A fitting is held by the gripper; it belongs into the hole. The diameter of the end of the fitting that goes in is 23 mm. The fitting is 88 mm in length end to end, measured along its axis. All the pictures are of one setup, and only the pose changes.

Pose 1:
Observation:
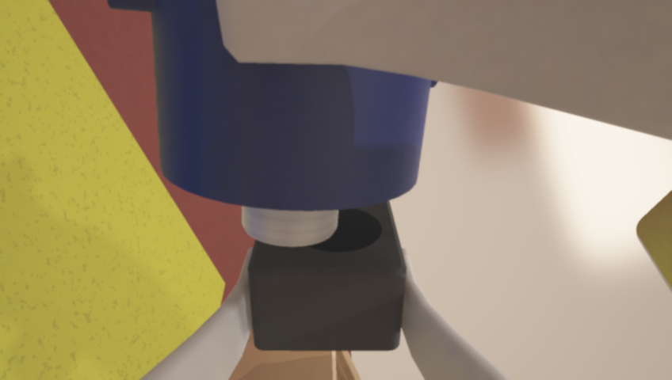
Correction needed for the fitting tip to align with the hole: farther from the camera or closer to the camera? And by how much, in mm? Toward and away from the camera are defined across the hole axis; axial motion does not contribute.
7.5 mm farther

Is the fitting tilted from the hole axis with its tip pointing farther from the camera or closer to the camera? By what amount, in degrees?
6° closer
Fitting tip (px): (289, 225)
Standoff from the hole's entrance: 4.9 mm

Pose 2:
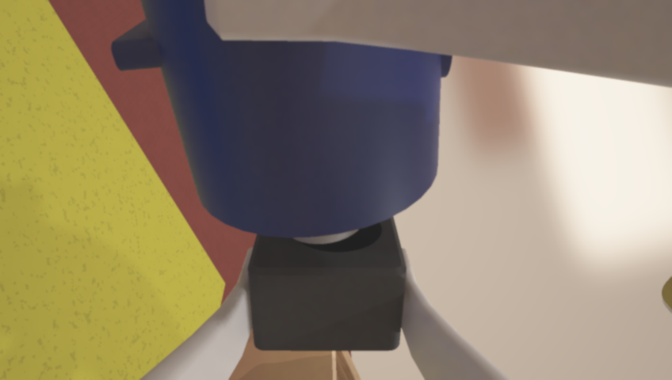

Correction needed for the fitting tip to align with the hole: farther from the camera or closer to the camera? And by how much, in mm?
0.3 mm closer

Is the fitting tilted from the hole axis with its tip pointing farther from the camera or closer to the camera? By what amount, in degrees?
7° farther
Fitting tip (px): (323, 217)
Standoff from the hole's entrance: 2.8 mm

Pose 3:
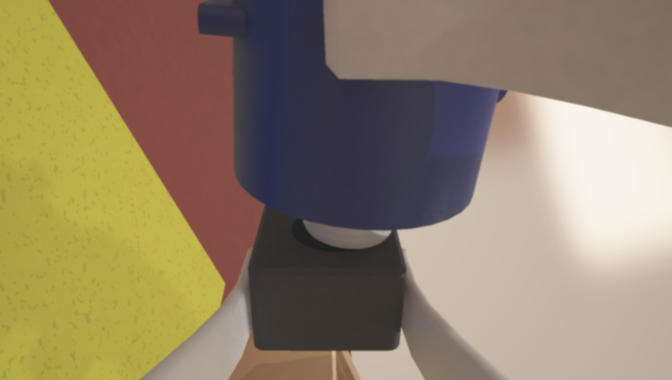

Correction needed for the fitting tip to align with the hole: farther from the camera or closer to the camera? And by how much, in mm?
1.2 mm farther

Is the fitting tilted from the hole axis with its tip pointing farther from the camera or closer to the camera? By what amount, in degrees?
1° farther
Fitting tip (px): (347, 225)
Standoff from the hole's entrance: 1.3 mm

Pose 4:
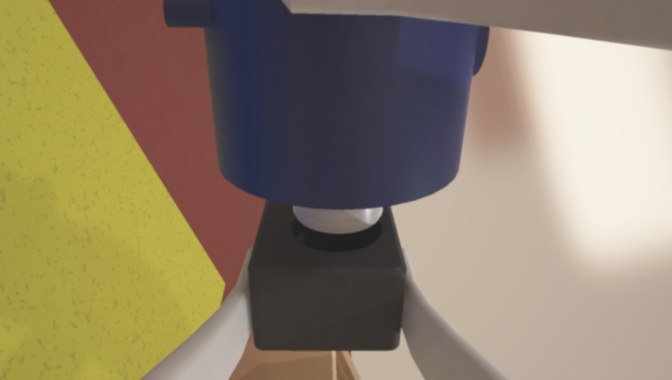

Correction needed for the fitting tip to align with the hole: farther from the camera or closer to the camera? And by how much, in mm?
0.1 mm closer

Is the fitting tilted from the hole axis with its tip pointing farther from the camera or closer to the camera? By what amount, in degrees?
0°
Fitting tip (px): (337, 211)
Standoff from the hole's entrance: 4.6 mm

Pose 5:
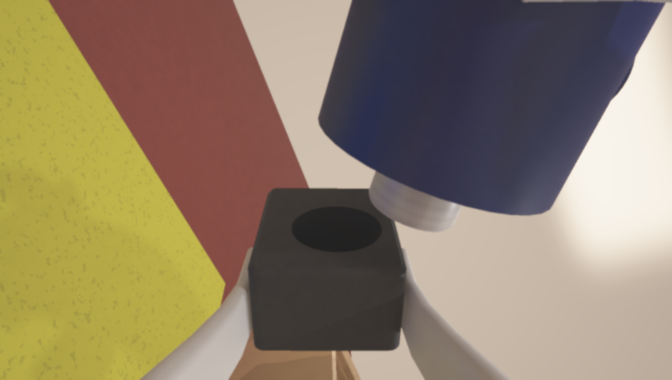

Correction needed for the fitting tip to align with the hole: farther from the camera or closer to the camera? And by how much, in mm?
0.2 mm farther

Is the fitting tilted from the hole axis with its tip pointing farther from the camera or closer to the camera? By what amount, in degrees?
2° closer
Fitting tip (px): (410, 207)
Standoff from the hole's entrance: 7.1 mm

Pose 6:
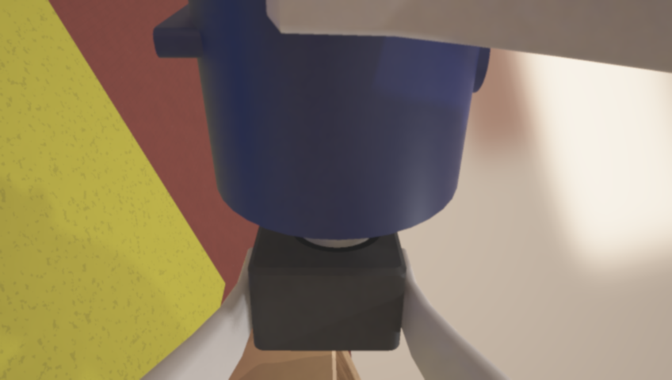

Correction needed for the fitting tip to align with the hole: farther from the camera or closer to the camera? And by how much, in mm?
0.1 mm farther

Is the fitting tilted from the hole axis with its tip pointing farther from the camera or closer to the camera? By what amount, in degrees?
6° farther
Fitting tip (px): (336, 221)
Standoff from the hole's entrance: 1.9 mm
